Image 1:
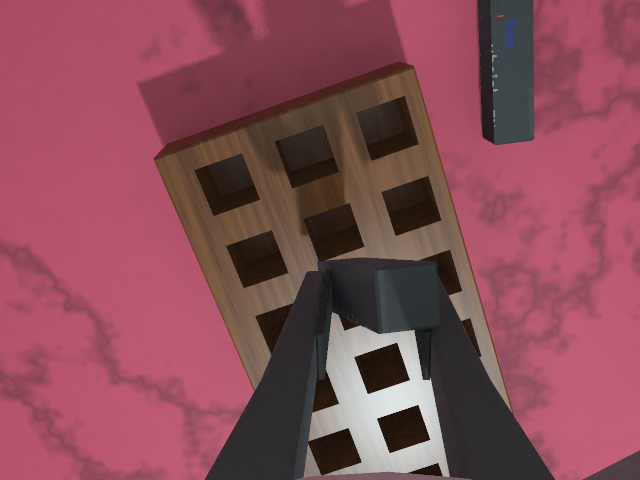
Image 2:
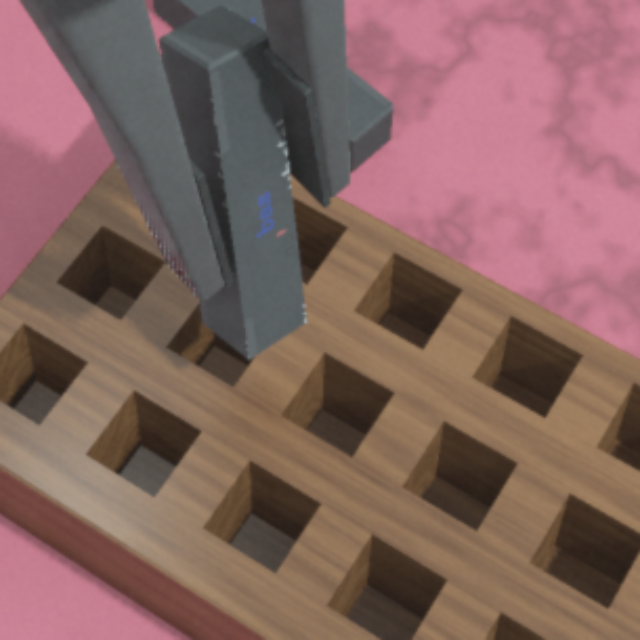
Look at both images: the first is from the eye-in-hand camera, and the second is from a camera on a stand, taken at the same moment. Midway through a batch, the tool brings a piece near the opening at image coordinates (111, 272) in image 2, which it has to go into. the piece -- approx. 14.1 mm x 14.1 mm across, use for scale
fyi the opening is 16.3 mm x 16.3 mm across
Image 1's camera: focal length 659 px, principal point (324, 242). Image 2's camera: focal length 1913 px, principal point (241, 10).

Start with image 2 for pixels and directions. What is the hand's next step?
Tilt the piece's tail end 3 degrees right and 20 degrees towards the camera, pivoting on its tip. Turn it 16 degrees counterclockwise, as seen from its tail end. Shift the piece 27 mm left and 25 mm away from the camera. Then guide it straight in.

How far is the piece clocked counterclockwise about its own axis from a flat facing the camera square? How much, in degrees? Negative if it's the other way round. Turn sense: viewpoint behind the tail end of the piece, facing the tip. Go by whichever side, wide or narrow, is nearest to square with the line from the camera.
34
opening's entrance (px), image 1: (307, 157)
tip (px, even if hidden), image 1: (340, 281)
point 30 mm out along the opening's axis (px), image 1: (311, 177)
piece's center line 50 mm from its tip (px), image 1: (386, 292)
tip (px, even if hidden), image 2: (255, 325)
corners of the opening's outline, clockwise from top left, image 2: (102, 224), (166, 261), (120, 320), (55, 282)
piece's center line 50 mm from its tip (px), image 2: (226, 114)
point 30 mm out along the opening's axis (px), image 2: (100, 194)
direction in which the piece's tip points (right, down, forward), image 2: [0.11, 0.83, 0.54]
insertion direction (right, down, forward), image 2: [0.02, 0.61, 0.79]
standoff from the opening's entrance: 19 mm
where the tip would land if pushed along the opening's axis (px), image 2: (255, 370)
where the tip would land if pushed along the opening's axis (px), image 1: (336, 261)
